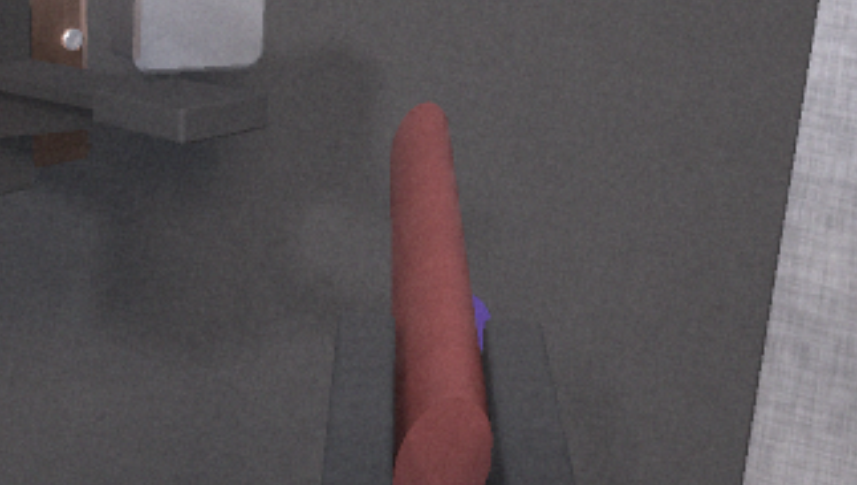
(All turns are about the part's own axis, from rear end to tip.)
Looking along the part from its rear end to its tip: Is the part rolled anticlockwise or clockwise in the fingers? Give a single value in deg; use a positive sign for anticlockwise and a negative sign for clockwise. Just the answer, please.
-12
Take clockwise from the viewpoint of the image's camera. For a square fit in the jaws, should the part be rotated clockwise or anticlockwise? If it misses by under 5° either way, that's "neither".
anticlockwise
